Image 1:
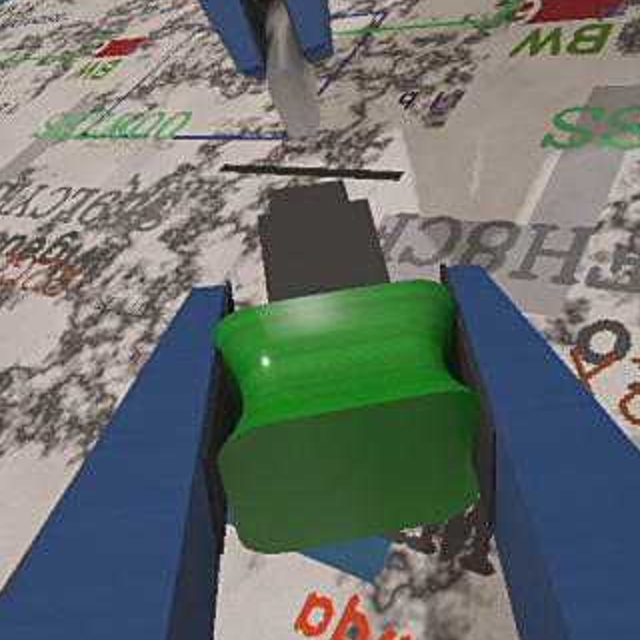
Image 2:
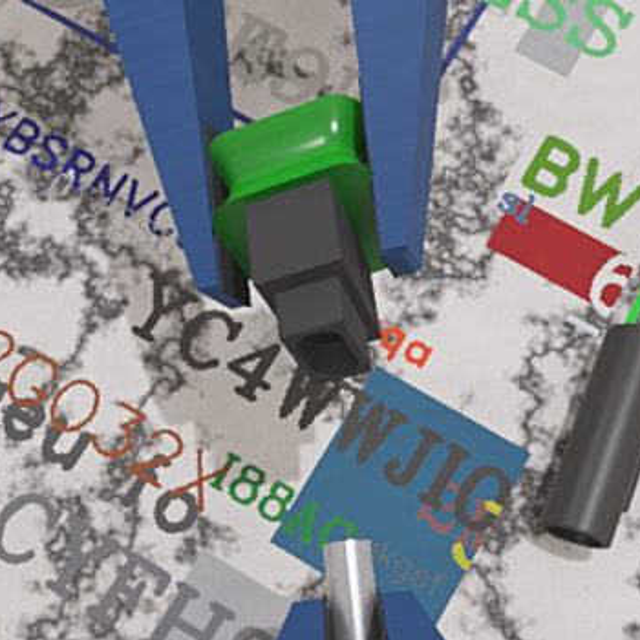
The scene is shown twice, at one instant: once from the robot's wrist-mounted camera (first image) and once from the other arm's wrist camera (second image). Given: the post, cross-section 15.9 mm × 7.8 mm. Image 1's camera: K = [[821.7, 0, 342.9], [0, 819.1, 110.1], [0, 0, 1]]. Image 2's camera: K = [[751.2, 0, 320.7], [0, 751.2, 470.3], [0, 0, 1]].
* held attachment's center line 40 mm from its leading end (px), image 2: [305, 186]
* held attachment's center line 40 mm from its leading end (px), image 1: [354, 456]
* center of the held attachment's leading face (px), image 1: [310, 227]
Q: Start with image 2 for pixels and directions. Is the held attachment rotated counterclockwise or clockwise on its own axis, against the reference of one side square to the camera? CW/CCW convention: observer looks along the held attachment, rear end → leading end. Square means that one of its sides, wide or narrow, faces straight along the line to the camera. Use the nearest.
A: clockwise
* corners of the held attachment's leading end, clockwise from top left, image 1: [267, 189], [344, 177], [348, 261], [279, 273]
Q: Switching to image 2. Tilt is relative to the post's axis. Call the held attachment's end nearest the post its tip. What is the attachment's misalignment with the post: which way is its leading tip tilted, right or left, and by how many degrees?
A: Right, 2 degrees
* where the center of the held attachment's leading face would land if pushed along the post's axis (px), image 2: [347, 547]
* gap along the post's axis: 35.5 mm
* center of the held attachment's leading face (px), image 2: [328, 356]
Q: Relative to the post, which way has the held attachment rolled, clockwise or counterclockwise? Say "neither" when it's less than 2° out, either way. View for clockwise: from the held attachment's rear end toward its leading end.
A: clockwise
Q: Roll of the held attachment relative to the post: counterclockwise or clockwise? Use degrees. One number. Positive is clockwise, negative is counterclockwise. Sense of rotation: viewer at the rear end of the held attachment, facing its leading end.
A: 15
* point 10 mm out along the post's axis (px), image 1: [296, 129]
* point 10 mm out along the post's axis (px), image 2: [341, 488]
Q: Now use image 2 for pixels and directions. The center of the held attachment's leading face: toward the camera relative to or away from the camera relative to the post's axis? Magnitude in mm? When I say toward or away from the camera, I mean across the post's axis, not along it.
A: away, 3.6 mm
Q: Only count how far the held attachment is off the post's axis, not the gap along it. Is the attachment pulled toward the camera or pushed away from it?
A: pushed
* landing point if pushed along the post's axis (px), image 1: [300, 118]
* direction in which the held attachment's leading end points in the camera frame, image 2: [0.11, 0.92, -0.37]
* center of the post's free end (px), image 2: [346, 545]
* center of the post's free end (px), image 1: [294, 103]
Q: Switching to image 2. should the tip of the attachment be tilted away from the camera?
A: yes
